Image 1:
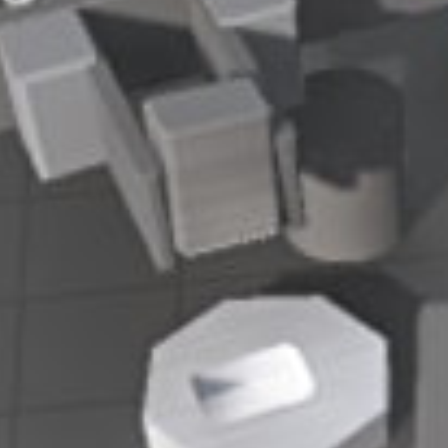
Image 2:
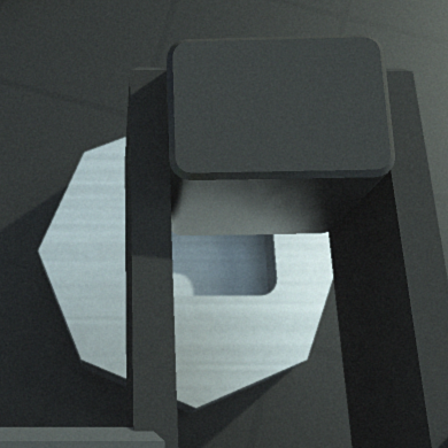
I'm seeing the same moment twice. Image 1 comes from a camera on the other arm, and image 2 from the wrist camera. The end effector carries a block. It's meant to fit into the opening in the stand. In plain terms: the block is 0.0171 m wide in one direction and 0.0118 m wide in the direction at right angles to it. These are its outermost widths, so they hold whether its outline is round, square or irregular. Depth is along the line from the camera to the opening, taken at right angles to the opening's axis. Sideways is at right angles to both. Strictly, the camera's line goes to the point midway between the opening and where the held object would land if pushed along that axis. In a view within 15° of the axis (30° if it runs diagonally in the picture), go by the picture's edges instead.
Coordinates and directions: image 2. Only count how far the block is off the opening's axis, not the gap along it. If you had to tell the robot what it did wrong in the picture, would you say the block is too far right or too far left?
I'd say it's too far right.

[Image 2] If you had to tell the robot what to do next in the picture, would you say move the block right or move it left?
I'd say move it left.

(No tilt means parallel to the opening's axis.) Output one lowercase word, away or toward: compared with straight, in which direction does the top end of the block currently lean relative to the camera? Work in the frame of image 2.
toward

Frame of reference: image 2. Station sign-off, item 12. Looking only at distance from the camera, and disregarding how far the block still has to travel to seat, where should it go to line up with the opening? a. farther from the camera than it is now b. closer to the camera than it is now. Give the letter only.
a

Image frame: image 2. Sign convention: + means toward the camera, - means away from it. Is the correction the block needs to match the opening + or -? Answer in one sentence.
The correction is -.
